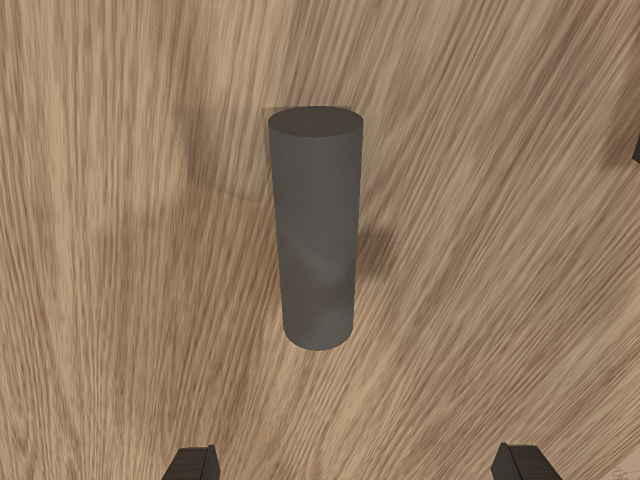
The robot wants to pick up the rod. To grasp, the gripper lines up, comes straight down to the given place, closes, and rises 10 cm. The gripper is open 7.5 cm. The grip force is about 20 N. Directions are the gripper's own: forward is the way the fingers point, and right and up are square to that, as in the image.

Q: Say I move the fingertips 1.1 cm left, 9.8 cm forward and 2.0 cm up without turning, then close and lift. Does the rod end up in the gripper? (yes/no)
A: yes

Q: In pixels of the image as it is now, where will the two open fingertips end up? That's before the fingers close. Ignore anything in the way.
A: (228, 211) and (400, 210)

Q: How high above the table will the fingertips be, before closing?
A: 1.7 cm
